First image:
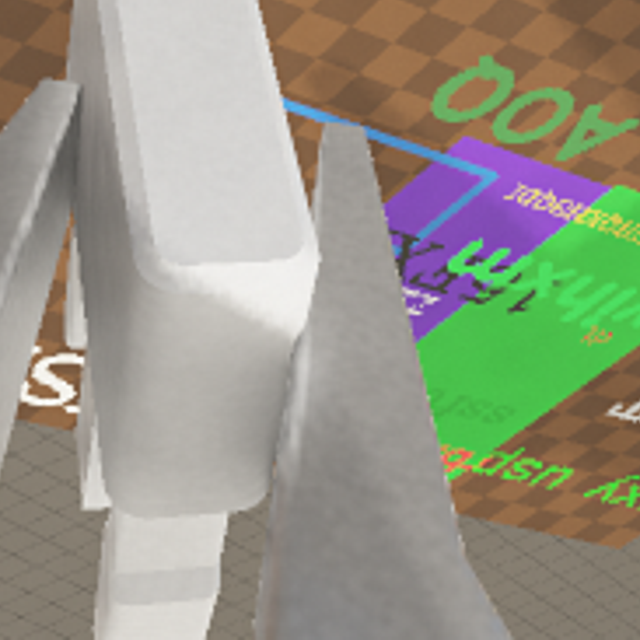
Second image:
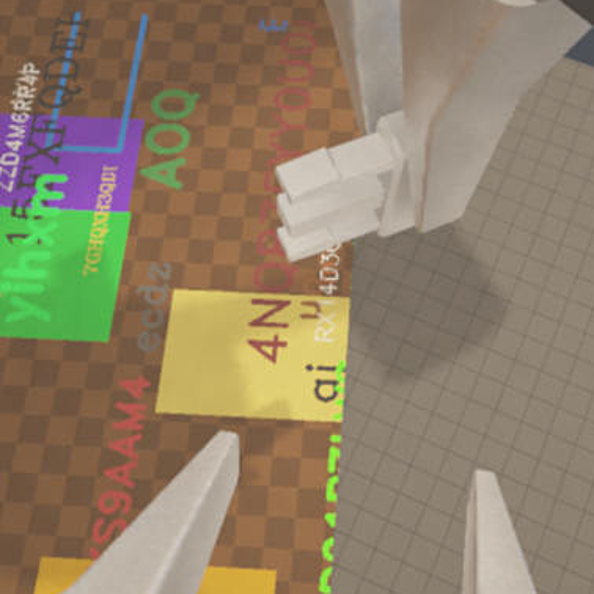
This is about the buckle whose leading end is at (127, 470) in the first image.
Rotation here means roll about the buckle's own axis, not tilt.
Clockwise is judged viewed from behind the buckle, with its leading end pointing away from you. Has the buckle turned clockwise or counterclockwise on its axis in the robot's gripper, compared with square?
counterclockwise

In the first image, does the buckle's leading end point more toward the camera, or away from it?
away

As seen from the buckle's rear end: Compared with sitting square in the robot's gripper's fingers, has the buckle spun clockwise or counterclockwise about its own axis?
counterclockwise
